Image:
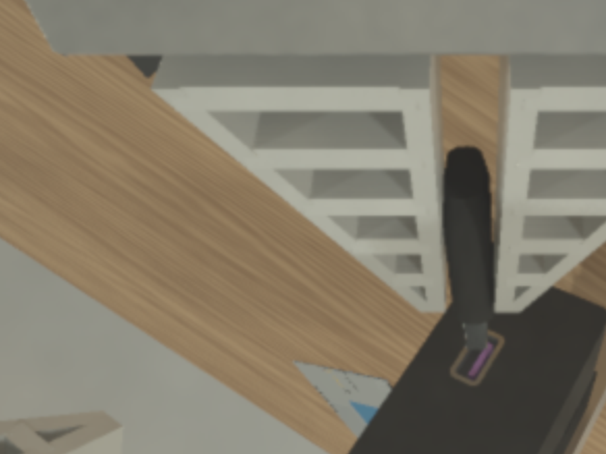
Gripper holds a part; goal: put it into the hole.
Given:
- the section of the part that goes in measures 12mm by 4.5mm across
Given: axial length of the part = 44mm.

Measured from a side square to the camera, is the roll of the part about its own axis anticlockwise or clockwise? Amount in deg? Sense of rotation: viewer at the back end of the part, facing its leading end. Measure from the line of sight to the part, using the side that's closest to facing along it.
Clockwise, 3°

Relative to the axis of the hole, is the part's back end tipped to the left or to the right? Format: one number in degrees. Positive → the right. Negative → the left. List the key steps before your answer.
Leading end at (477, 326)
30 mm back along its center line: (469, 228)
If it were straight, that would be at (478, 232)
The difference has a component of 9.4 px to the left
At about 5.59 px/mm, that's 9.4 / 5.59 = 1.7 mm
Its back end leans asin(1.7 / 30) = 3° that way, so its leading end points to the right
Answer: -3

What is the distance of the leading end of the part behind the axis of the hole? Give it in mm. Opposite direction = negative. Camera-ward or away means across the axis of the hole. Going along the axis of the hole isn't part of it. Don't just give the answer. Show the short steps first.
Leading end at (477, 326), hole at (477, 356)
Gap along the axis ≈ 12.0 mm
Pushed straight in, it lands at (476, 356)
Its miss has a component of 0.3 px toward the viewer
Scale that way ≈ 3.73 px/mm
Offset = 0.3 / 3.73 = 0.1 mm
Answer: -0.1

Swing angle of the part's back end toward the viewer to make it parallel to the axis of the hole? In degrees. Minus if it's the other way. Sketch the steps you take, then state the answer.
If it were straight, the part would be seen about 34° from end-on
It's seen about 36° from end-on
Its back end leans 36 - 34 = 2° away from the viewer, so its leading end points toward the viewer
Answer: +2

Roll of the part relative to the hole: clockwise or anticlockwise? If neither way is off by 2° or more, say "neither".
Anticlockwise

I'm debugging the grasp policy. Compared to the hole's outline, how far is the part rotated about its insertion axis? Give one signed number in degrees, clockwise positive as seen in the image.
-28°

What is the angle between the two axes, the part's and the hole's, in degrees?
4°

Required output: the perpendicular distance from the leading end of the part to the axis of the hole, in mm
0.2 mm
